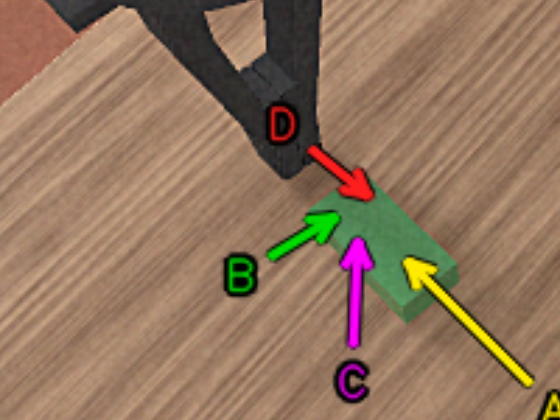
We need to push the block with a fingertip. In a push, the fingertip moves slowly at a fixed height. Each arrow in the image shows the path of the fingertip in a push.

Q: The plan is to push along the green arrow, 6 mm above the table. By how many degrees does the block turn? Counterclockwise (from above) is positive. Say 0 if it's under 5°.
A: -27
